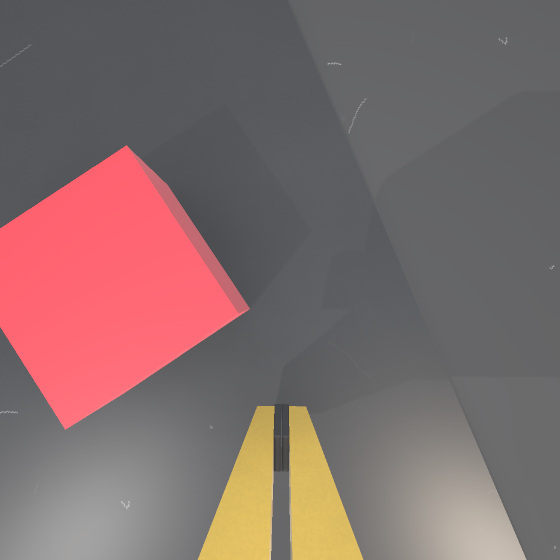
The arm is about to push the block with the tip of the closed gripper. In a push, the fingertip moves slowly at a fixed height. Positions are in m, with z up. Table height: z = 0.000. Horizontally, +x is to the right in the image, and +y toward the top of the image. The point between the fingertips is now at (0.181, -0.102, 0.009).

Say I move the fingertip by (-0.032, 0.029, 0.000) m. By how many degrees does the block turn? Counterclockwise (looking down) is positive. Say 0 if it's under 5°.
0
